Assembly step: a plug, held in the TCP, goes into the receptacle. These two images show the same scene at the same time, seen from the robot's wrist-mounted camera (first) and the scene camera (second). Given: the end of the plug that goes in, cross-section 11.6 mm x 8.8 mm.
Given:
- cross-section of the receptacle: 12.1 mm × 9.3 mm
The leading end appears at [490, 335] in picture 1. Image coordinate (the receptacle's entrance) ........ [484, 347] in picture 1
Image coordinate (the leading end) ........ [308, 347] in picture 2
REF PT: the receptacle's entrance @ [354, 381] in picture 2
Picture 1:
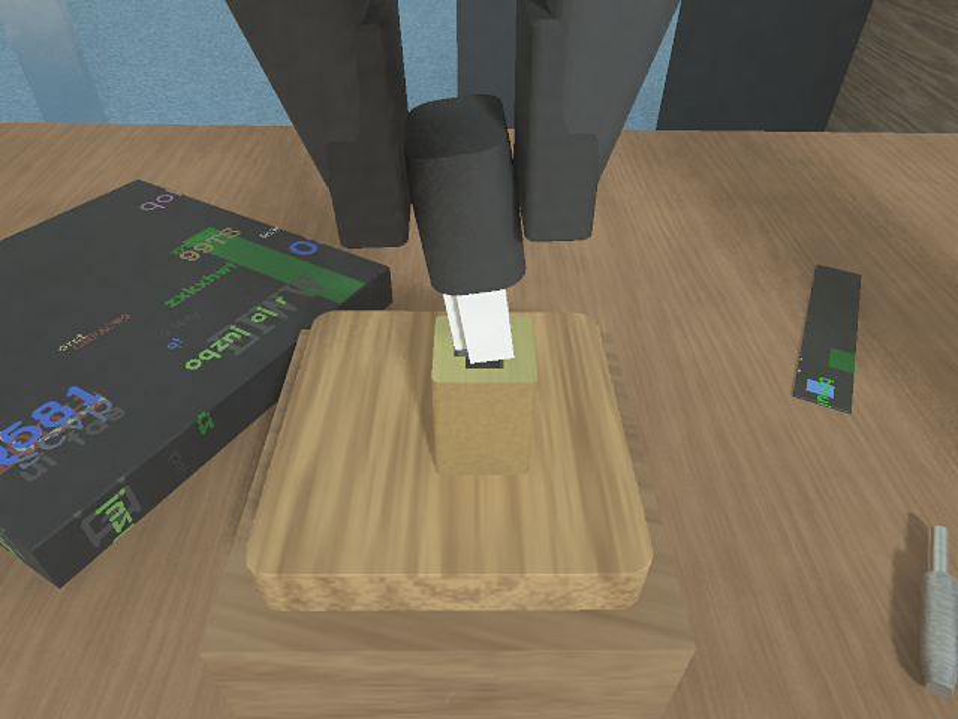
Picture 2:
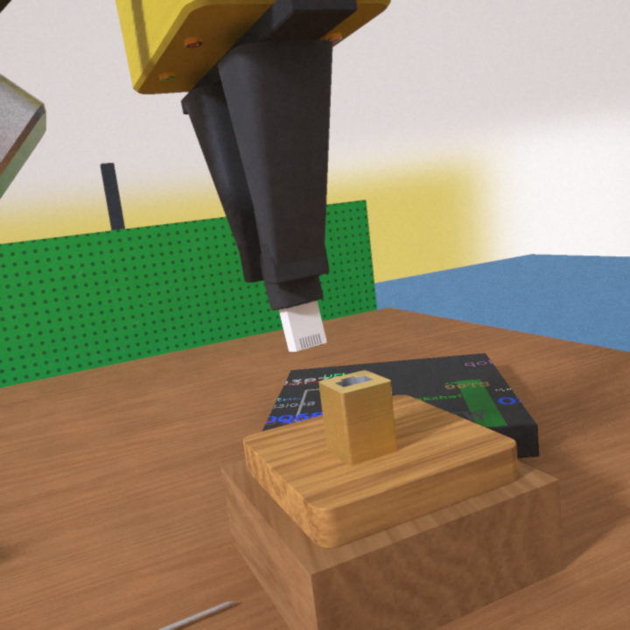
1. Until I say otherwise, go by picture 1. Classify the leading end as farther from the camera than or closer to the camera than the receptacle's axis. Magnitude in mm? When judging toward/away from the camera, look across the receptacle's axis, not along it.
16.1 mm closer

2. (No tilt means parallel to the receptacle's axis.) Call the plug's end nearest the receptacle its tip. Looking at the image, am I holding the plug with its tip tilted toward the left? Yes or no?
No

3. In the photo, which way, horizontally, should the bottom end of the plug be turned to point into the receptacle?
Left

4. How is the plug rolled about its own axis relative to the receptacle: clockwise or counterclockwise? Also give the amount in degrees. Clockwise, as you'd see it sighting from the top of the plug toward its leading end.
1° counterclockwise

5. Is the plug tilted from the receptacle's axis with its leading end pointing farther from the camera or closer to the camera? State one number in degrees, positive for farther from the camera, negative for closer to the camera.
4

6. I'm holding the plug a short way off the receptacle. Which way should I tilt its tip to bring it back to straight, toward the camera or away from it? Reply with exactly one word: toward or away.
toward
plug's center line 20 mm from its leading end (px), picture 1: [472, 227]
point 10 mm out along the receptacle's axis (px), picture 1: [485, 305]
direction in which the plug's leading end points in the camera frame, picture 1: [0.13, 0.71, 0.69]
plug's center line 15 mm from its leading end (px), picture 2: [297, 304]
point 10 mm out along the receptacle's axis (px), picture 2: [351, 354]
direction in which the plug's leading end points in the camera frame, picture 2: [0.23, 0.97, 0.06]
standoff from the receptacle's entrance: 15.8 mm
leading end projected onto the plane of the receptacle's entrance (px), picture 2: [313, 391]
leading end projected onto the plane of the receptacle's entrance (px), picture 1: [487, 407]

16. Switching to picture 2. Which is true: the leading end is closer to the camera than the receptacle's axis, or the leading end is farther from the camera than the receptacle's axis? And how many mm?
7.1 mm closer

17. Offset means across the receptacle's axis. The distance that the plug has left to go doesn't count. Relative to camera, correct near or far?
Far
